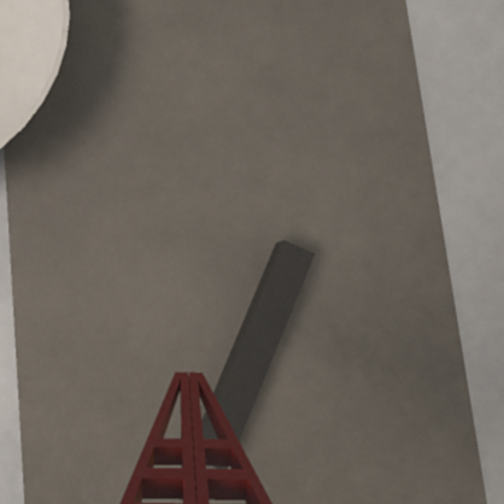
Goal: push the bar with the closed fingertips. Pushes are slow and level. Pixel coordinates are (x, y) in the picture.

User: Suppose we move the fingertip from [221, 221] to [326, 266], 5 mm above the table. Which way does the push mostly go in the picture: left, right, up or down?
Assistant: right

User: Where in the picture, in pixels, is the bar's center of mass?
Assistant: [252, 350]

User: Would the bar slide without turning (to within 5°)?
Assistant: No
